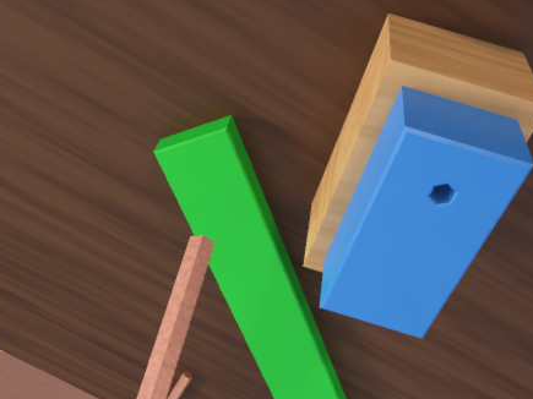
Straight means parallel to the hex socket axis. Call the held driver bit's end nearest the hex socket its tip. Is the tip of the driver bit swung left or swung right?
It's swung right.

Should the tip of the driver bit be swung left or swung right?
It should be swung left.

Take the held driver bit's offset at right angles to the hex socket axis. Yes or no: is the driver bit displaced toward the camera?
Yes

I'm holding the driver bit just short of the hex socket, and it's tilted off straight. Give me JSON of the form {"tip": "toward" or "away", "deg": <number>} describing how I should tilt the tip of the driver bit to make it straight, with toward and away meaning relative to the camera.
{"tip": "away", "deg": 22.9}

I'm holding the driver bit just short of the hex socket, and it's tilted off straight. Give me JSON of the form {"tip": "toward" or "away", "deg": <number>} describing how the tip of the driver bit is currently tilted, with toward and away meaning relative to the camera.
{"tip": "toward", "deg": 22.9}

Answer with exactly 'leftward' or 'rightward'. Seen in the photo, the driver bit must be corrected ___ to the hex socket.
rightward

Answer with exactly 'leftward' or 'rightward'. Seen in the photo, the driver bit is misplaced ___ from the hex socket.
leftward
